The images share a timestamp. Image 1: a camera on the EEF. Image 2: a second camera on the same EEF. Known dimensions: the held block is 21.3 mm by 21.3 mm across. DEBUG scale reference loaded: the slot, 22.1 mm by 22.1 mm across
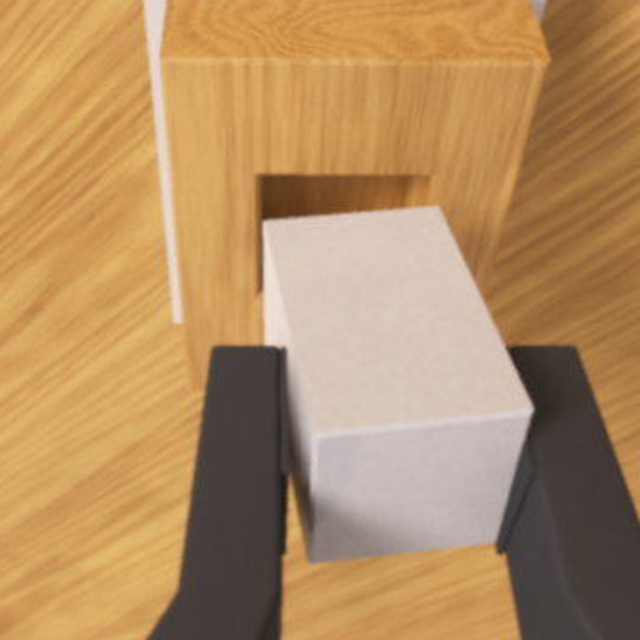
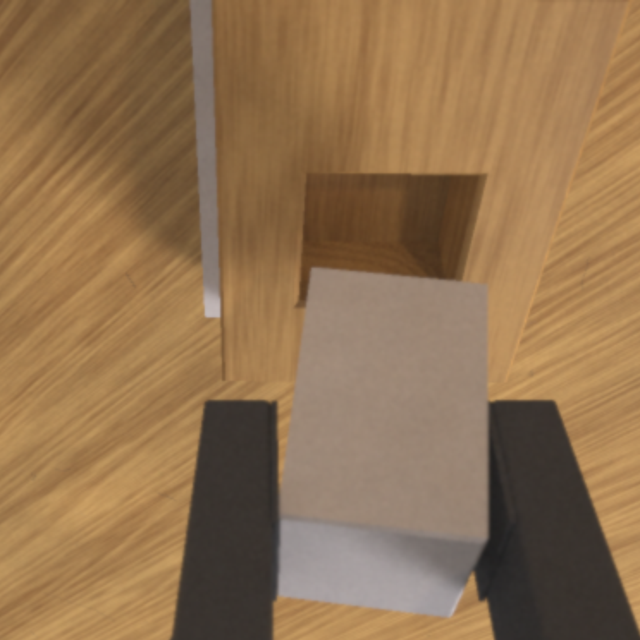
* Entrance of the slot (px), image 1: (340, 241)
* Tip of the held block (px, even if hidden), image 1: (346, 280)
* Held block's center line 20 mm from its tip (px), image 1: (381, 390)
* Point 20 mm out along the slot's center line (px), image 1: (348, 350)
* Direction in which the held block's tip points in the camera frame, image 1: [-0.14, -0.68, 0.72]
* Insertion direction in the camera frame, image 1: [0.00, -0.77, 0.64]
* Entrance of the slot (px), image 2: (383, 245)
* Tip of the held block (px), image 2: (389, 327)
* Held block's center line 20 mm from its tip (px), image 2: (379, 457)
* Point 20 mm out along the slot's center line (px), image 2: (398, 351)
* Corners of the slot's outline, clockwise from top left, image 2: (306, 176), (480, 178), (450, 305), (298, 304)
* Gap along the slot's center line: 11.7 mm
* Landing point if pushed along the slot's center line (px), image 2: (381, 268)
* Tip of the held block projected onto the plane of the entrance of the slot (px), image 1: (341, 218)

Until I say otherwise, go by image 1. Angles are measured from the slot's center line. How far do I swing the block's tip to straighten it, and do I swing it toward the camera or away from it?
6°, toward the camera

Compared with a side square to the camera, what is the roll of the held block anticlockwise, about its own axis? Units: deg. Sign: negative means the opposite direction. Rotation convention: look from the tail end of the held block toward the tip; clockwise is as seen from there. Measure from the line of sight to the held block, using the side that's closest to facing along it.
-16

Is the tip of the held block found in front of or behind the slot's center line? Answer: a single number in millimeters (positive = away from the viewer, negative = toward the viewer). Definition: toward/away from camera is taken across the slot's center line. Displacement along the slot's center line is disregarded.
-4.2

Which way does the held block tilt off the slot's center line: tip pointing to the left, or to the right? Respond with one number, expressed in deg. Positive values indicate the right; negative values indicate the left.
-9

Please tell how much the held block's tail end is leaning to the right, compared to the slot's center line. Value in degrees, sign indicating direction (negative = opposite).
9

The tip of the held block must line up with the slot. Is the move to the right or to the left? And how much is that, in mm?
0.4 mm left

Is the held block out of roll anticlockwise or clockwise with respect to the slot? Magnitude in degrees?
1 degree anticlockwise

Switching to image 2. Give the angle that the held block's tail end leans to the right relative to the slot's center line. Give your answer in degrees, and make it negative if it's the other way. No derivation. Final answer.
-9

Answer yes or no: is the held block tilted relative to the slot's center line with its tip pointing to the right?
Yes
